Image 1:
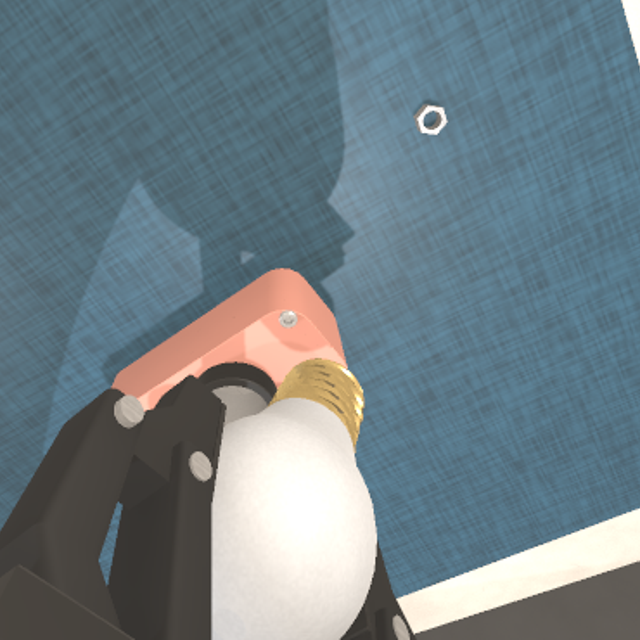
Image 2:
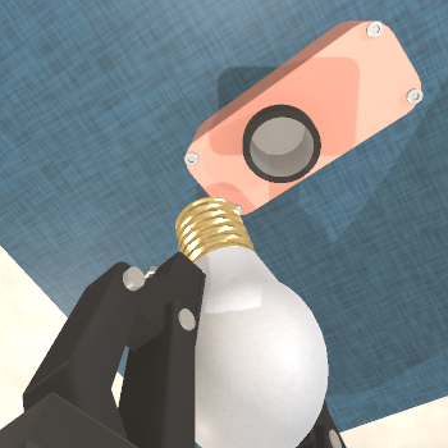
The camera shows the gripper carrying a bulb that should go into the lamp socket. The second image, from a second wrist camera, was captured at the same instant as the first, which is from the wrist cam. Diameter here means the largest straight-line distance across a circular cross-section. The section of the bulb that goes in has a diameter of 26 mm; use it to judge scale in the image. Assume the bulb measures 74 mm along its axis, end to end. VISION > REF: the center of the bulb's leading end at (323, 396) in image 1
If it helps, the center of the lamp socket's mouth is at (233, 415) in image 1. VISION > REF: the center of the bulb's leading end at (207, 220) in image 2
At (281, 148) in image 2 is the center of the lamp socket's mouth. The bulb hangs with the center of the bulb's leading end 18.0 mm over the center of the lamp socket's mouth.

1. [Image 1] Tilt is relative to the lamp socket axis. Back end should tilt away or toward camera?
away
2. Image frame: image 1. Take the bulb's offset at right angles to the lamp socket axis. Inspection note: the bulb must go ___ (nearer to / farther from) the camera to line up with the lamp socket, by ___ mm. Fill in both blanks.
Farther from, 23.8 mm
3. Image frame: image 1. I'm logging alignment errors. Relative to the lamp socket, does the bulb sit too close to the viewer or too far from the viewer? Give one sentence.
It sits too close to the viewer.
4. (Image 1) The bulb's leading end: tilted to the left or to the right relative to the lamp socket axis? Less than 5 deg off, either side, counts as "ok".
Right
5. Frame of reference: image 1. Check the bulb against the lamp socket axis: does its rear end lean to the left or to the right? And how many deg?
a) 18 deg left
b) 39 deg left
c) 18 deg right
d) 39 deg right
a
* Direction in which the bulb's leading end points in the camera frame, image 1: [0.30, -0.14, 0.94]
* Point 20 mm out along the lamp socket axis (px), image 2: (286, 166)
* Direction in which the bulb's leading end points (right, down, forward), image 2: [-0.29, -0.50, 0.82]
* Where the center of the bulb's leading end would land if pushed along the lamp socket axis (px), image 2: (212, 198)
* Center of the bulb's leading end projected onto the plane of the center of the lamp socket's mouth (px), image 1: (317, 359)
